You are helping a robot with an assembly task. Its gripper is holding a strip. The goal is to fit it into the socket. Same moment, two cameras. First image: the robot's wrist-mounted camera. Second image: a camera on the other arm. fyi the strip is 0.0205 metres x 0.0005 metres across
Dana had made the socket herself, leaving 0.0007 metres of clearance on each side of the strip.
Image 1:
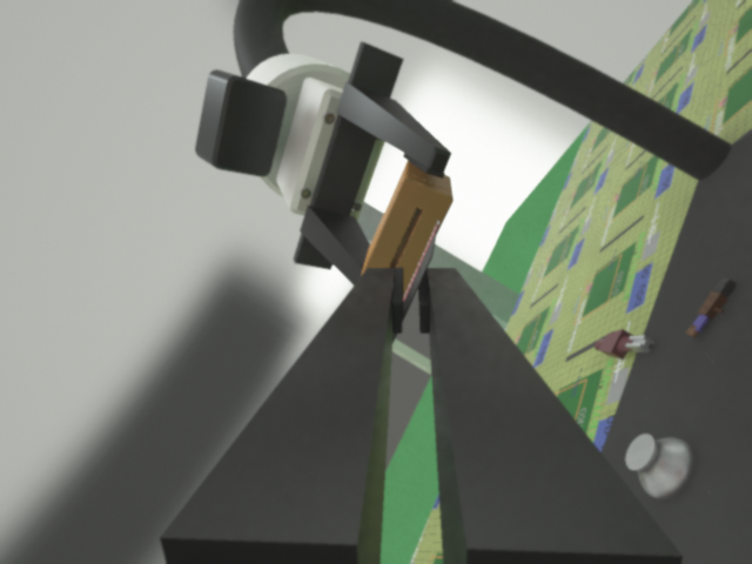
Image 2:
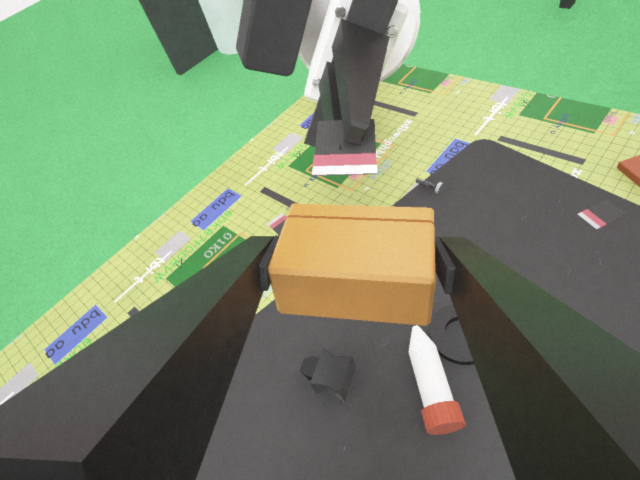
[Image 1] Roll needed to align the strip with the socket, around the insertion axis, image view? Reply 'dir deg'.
cw 2
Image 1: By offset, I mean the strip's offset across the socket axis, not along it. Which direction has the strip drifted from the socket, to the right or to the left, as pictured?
It has drifted to the right.
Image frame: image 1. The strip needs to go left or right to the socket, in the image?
Left
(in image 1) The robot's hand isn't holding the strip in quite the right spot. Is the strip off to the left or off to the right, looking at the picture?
It's off to the right.
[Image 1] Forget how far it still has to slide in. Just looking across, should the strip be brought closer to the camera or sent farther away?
farther away
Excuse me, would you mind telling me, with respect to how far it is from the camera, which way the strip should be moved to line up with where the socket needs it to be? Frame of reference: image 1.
Farther from the camera
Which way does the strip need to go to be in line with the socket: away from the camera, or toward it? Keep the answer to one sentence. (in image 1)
It needs to go away from the camera.
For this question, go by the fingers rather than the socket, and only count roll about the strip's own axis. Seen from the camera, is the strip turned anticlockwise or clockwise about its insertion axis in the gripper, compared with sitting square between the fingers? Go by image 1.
Clockwise
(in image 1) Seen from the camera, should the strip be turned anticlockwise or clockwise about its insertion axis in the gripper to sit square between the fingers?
Anticlockwise
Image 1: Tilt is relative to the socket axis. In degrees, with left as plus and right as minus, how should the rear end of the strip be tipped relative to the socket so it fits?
-4°
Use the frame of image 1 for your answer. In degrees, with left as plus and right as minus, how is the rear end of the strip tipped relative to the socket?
+4°
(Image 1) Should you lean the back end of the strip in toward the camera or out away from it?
away
